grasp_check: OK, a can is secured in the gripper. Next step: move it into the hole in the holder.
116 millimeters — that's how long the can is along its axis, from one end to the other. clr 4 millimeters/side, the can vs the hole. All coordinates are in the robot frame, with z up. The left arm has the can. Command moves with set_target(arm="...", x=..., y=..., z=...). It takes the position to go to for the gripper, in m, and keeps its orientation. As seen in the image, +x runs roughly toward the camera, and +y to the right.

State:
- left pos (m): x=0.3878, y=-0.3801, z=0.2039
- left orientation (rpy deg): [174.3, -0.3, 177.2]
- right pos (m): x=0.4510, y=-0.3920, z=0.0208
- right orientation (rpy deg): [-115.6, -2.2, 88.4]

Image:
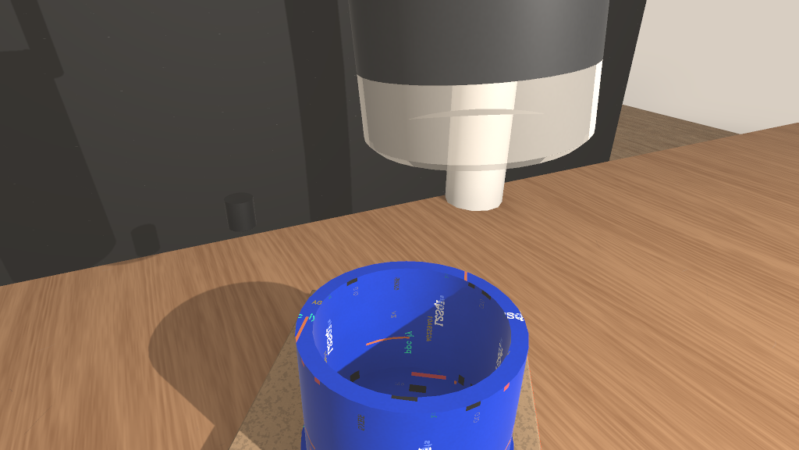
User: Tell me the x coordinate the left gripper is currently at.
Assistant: 0.3878
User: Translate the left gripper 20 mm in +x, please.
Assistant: set_target(arm="left", x=0.4078, y=-0.3801, z=0.2039)
